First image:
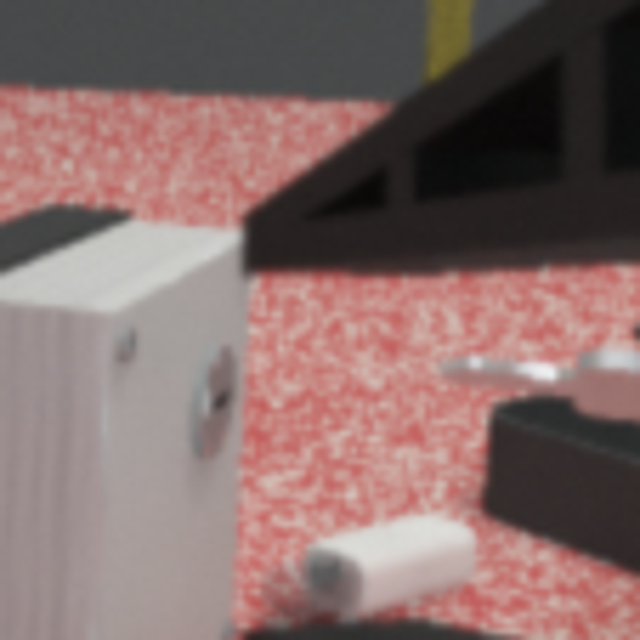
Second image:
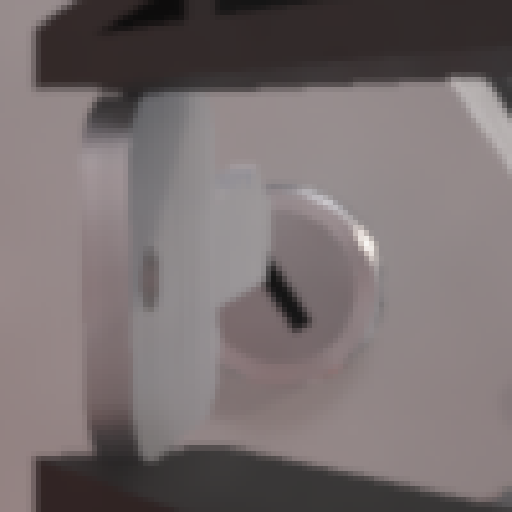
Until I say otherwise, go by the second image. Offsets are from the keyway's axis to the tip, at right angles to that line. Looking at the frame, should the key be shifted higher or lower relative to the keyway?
Lower
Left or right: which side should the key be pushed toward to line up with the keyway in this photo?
left
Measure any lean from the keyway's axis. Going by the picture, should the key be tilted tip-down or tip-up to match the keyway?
tip-down
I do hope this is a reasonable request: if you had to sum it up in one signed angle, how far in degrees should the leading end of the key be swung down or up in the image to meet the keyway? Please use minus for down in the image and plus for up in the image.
-2°
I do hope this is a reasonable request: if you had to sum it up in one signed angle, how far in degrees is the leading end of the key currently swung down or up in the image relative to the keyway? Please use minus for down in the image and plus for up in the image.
+2°
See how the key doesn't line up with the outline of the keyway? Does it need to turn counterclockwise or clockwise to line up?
counterclockwise
